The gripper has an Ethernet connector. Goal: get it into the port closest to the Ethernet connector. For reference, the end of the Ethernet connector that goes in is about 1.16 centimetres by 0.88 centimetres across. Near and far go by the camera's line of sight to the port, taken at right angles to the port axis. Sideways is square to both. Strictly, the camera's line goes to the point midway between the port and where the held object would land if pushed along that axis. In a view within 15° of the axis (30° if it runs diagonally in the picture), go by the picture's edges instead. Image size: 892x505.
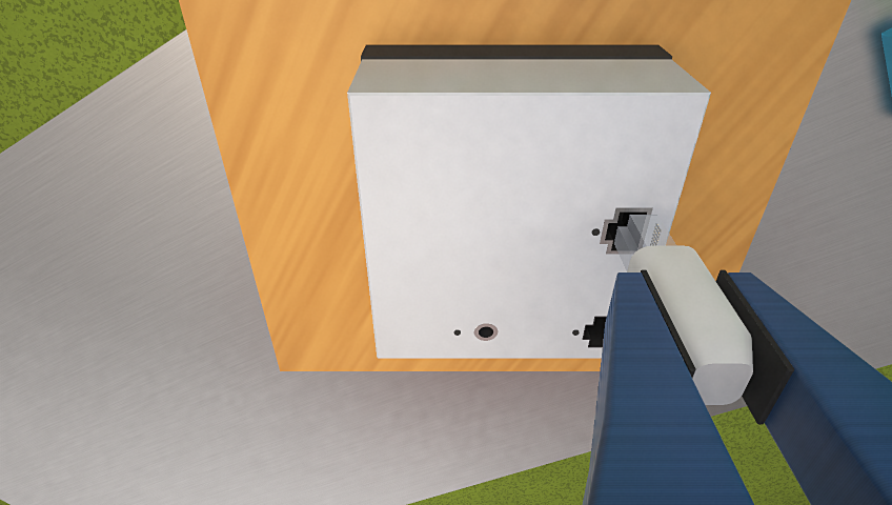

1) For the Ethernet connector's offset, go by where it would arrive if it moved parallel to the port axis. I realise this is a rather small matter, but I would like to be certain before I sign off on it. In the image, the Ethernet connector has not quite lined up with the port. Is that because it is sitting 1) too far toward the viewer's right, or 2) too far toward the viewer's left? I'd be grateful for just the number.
1

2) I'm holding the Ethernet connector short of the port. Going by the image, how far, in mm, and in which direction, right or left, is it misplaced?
2 mm, right

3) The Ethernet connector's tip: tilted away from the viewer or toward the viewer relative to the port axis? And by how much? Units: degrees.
0°

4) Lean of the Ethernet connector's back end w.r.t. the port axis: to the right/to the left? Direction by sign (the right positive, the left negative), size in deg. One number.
0

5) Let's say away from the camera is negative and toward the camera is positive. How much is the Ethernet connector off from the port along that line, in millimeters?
+3 mm

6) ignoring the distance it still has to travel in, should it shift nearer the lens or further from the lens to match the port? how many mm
further from the lens, 3 mm
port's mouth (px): (628, 231)
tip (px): (638, 234)
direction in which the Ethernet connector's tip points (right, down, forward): [0.00, -0.59, 0.81]
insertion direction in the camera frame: [0.00, -0.59, 0.81]
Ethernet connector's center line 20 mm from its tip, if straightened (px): (666, 287)
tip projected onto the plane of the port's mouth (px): (630, 220)
